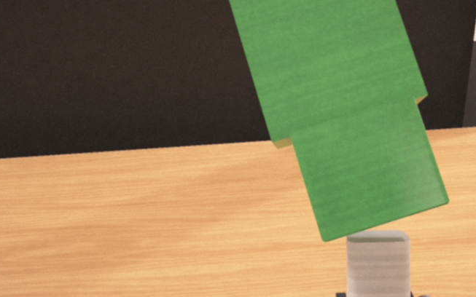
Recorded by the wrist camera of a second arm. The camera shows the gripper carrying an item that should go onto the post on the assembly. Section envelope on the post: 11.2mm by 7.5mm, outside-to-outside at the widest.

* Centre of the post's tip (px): (376, 235)
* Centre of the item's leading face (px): (379, 219)
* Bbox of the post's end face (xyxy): [345, 229, 411, 242]
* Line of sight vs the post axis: 72.9°
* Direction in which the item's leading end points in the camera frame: [0.30, 0.95, -0.10]
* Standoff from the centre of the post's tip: 5.4 mm
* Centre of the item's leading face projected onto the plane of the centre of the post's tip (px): (379, 252)
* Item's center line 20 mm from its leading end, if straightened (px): (377, 94)
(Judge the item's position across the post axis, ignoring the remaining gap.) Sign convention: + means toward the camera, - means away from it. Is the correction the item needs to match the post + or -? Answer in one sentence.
The correction is -.
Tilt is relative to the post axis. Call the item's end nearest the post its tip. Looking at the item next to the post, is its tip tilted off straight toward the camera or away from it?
Its tip is tilted off toward the camera.
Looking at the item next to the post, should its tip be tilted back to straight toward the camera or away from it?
Its tip should be tilted back away from the camera.
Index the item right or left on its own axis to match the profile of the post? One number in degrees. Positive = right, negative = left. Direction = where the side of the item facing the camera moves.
-2.4
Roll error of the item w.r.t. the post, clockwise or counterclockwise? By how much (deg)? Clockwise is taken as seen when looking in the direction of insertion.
2.4° counterclockwise
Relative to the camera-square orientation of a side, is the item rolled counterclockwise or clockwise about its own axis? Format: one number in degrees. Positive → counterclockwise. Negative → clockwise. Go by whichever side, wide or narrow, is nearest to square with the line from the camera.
7.8
